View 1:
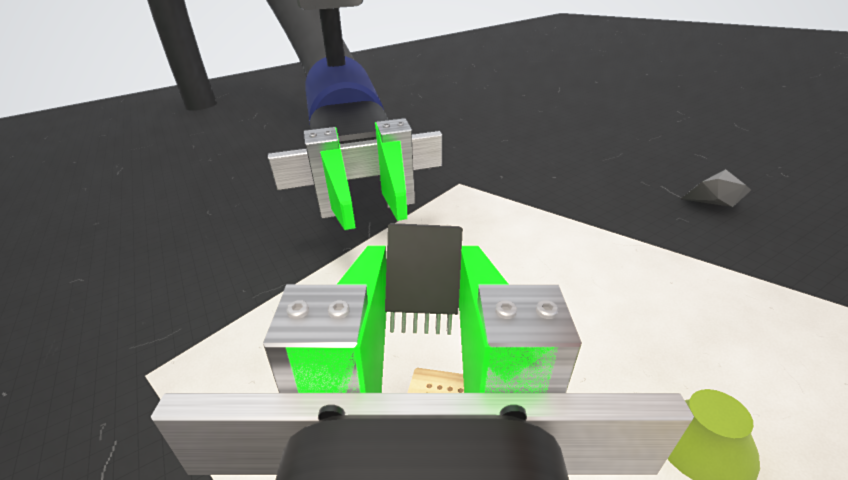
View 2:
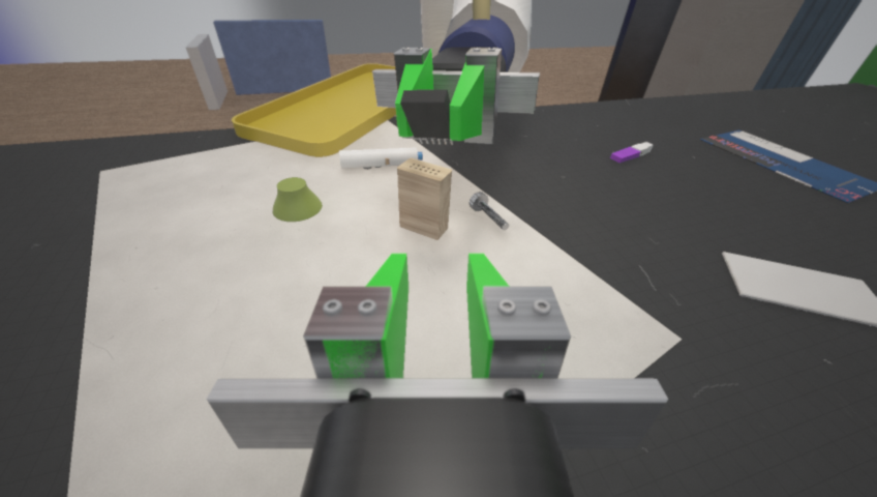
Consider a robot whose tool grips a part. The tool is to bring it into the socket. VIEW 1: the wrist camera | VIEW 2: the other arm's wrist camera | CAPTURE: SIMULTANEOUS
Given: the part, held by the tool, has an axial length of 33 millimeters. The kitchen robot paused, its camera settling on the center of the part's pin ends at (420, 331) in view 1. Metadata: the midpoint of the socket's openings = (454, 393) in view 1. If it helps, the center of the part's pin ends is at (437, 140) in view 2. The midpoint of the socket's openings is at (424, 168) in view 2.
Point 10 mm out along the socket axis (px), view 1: (453, 373)
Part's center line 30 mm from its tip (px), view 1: (424, 234)
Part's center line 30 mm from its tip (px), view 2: (424, 100)
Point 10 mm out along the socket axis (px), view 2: (424, 153)
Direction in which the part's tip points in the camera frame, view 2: [0.20, 0.37, 0.91]
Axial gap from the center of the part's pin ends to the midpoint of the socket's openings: 22.4 mm
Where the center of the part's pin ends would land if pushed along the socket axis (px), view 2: (436, 176)
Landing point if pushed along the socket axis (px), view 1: (426, 378)

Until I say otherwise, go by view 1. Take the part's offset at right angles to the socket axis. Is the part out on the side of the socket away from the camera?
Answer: Yes

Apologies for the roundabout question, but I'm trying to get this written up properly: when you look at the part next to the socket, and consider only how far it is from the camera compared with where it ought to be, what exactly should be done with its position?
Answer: Move it closer to the camera

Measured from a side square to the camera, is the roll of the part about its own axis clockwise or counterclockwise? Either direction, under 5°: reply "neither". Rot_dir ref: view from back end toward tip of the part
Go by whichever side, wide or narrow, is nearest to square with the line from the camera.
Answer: neither

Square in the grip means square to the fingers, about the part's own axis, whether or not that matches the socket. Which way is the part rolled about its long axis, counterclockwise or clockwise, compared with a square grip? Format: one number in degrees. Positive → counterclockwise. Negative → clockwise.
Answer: 1

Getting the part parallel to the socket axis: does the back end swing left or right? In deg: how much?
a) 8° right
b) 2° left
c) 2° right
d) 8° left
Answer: d

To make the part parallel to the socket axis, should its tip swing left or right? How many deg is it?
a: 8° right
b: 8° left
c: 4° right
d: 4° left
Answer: a

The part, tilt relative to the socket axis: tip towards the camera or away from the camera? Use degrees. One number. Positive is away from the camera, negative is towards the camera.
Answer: -29

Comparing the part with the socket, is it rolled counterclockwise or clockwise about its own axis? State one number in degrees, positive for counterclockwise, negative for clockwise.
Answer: 14

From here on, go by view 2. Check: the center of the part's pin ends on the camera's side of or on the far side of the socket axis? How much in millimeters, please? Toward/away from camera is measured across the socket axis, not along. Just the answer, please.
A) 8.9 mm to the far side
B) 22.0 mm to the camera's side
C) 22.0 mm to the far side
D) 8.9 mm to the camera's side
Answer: D

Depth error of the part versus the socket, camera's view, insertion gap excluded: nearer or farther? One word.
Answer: nearer
